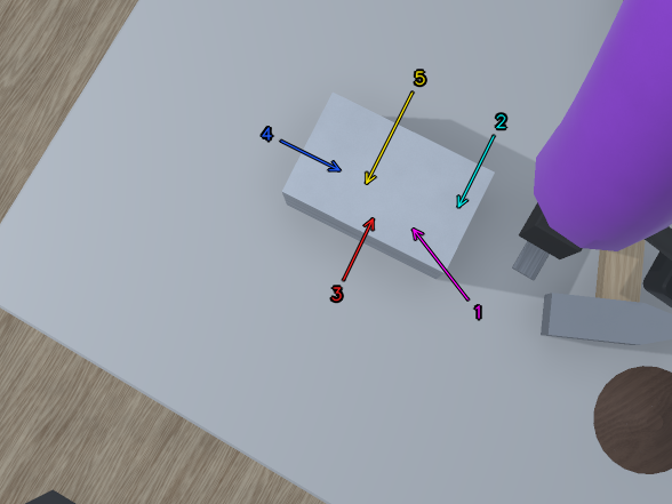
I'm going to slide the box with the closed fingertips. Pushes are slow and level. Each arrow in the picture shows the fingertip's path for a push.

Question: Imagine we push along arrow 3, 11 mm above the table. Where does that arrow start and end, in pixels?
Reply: From [343, 279] to [372, 219]

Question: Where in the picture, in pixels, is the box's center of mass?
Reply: [386, 189]

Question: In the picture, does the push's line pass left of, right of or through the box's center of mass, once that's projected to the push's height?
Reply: Through it

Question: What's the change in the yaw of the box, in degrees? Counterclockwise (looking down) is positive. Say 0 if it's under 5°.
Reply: 0
